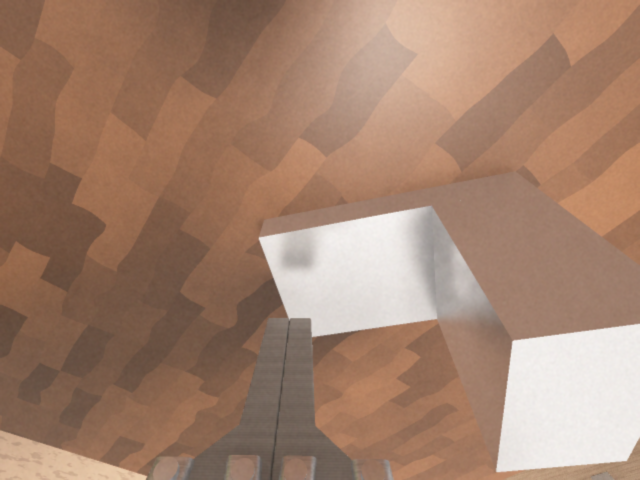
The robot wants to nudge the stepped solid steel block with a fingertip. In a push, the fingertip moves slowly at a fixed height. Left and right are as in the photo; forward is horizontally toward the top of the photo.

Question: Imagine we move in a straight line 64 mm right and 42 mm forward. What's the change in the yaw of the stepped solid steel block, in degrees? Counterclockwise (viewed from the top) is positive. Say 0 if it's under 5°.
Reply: -41
